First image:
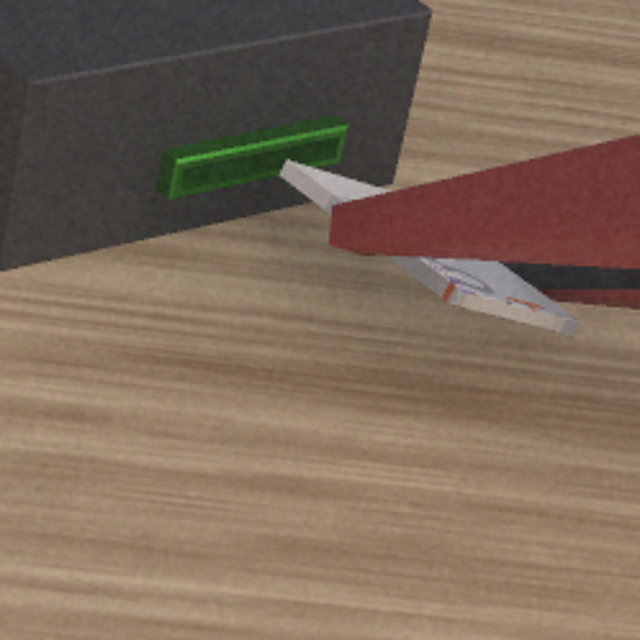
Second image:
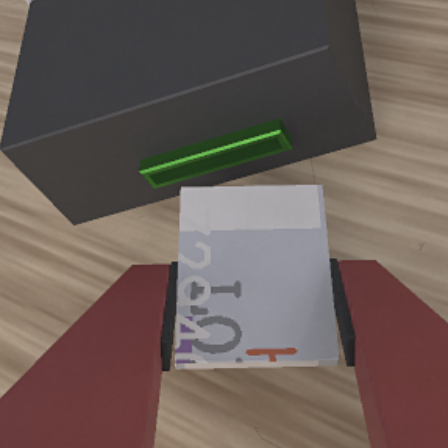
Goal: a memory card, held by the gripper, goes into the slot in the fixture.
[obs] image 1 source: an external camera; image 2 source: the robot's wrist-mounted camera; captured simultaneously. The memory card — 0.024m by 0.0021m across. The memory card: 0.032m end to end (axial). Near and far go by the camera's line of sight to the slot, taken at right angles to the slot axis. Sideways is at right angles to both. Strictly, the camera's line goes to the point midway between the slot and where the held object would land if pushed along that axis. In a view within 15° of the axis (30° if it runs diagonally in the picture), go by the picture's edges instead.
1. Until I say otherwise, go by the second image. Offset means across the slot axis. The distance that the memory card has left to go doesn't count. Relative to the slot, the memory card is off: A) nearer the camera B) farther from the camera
A
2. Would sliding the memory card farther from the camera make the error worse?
No
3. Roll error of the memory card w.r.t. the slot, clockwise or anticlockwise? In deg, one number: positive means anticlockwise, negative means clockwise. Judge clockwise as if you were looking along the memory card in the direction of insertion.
-23
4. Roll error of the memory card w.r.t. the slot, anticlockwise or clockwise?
clockwise
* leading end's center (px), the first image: (343, 185)
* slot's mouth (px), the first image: (261, 163)
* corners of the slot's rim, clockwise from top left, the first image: (184, 168), (340, 136), (335, 157), (179, 190)
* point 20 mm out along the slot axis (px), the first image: (364, 240)
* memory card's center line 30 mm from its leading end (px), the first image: (507, 305)
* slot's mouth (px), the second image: (214, 161)
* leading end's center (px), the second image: (251, 188)
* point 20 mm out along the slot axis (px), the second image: (214, 258)
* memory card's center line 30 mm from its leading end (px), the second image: (256, 352)
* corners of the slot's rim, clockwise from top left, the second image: (148, 175), (276, 137), (283, 148), (156, 185)
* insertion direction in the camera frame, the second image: [-0.03, -0.71, 0.70]
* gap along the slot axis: 8.0 mm
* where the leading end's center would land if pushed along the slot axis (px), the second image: (250, 152)
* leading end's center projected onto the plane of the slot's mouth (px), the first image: (303, 155)
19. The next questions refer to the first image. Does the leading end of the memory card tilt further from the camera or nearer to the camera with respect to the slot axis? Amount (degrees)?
0°
